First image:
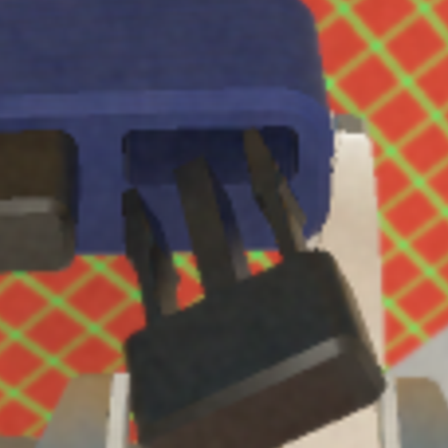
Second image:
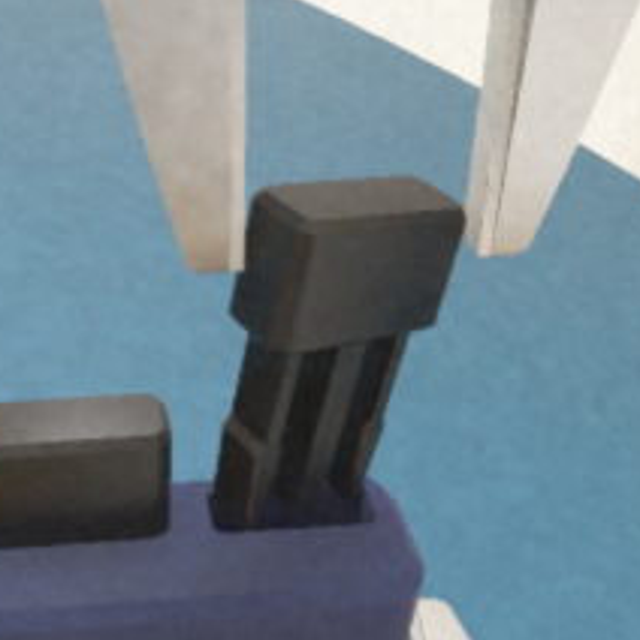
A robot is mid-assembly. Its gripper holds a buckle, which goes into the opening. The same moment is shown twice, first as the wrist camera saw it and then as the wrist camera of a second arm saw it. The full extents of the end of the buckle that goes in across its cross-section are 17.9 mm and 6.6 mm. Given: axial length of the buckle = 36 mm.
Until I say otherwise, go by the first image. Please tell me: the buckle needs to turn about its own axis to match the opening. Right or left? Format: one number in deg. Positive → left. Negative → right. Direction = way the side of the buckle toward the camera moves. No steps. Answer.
-25

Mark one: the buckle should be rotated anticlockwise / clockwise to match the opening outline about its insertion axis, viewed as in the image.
clockwise

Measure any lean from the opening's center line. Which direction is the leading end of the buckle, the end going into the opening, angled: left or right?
left

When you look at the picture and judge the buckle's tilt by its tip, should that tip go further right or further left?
The tip should go further right.

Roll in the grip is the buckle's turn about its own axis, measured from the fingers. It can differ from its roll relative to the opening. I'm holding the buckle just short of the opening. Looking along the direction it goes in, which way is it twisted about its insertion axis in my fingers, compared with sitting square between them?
Counterclockwise

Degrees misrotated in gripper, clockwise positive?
-25°

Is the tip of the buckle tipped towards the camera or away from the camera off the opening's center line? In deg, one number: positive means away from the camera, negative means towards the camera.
0
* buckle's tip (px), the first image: (201, 180)
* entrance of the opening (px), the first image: (210, 156)
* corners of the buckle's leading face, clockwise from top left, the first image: (120, 193), (256, 125), (281, 169), (148, 234)
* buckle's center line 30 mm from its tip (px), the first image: (252, 373)
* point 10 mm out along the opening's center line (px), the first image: (212, 213)
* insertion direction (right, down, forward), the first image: [-0.03, -0.66, 0.75]
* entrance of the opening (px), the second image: (291, 507)
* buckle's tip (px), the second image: (286, 497)
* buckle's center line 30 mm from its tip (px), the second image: (352, 254)
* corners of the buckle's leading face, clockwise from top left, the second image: (210, 496), (323, 464), (358, 498), (244, 533)
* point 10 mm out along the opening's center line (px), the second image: (299, 436)
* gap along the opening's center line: 3 mm
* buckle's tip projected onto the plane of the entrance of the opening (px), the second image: (284, 515)
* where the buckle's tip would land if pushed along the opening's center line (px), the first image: (200, 166)

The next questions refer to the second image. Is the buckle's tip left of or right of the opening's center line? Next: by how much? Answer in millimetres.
left, 1 mm

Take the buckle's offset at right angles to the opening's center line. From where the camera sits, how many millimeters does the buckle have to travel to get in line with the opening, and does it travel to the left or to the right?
1 mm, to the right

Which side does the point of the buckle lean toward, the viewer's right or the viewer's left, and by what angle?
The viewer's left, 8°

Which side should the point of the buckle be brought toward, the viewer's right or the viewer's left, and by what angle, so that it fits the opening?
The viewer's right, 8°
